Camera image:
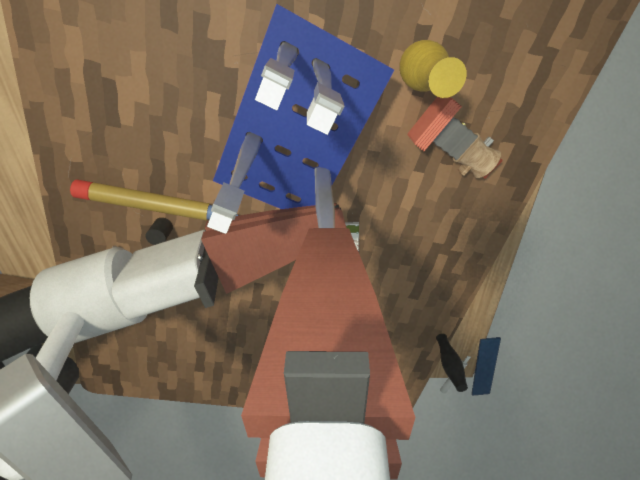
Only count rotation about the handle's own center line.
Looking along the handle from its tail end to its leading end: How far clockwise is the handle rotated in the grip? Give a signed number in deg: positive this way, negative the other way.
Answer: 13
